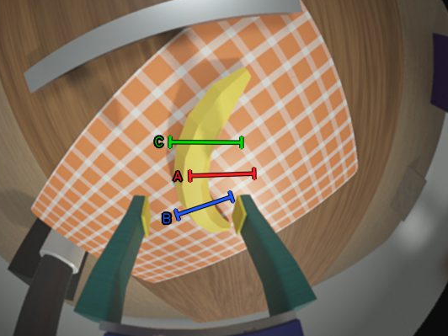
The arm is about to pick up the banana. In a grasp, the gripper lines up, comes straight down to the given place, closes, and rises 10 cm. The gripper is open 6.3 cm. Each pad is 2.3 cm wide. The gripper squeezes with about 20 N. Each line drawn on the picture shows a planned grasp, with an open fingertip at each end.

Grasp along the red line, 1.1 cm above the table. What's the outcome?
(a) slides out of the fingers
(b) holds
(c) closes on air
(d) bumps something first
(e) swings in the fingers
d
